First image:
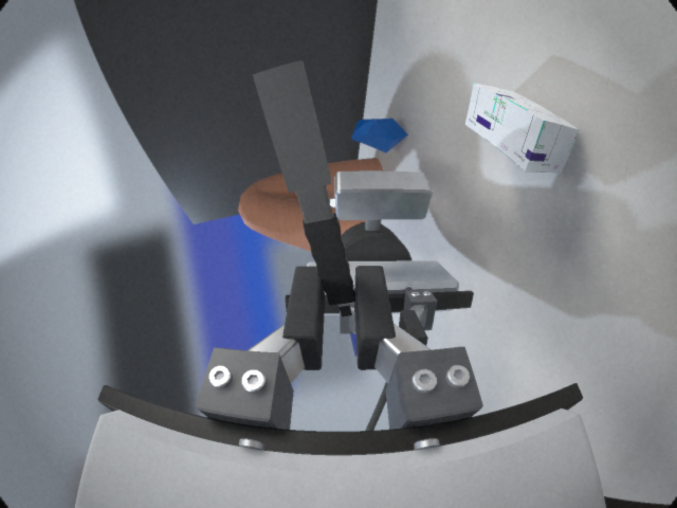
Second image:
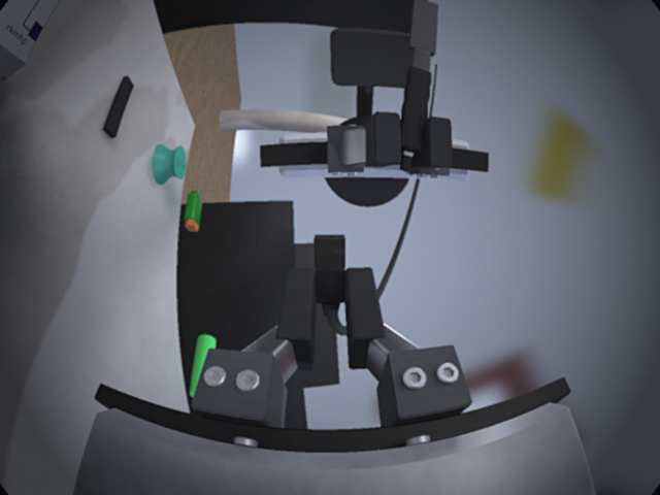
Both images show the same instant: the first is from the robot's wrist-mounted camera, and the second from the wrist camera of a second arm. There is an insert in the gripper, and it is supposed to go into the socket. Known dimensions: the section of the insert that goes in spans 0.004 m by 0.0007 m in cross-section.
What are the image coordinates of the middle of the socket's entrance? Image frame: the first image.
(406, 335)

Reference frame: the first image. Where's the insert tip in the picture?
(347, 315)

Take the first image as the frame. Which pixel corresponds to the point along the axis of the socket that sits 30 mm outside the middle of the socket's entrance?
(420, 289)

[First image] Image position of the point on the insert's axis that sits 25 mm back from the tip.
(332, 264)

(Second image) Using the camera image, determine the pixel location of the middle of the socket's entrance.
(329, 236)

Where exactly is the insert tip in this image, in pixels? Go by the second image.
(404, 171)

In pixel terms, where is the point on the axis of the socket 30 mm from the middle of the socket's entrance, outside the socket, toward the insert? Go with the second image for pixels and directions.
(327, 147)

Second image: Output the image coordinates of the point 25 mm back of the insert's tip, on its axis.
(415, 107)

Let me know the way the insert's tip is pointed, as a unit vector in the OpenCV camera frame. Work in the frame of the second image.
[-0.17, 0.95, 0.24]

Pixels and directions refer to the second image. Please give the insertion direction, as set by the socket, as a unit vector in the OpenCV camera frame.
[0.02, 0.97, 0.26]

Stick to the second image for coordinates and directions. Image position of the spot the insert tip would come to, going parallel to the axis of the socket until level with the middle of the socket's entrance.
(403, 232)

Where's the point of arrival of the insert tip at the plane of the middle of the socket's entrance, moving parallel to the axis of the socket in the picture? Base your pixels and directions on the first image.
(346, 347)

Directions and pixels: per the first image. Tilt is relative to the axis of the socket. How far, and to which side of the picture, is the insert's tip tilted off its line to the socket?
10° to the right

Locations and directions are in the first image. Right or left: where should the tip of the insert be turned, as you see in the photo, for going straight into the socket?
left

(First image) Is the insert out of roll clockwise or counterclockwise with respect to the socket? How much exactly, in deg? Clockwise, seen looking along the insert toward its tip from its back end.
Hard to tell from this view: somewhere between 25° clockwise and 11° counterclockwise. I'd look again from closer, or from another side.

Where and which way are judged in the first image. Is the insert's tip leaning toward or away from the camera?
It's leaning away from the camera.

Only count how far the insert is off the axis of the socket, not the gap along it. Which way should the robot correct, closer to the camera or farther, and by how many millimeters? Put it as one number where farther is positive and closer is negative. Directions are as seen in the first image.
+12.1 mm

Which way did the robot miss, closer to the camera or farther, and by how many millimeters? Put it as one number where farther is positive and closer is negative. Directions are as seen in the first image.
-12.1 mm

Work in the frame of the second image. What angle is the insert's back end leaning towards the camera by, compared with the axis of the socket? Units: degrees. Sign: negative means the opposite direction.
-3

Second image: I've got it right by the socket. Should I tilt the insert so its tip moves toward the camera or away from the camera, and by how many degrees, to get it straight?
Tip away from the camera, 3°

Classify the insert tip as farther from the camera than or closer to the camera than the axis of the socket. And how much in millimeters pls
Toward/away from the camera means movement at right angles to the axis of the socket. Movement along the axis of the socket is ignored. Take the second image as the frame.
9.6 mm farther

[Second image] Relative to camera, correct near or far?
Near
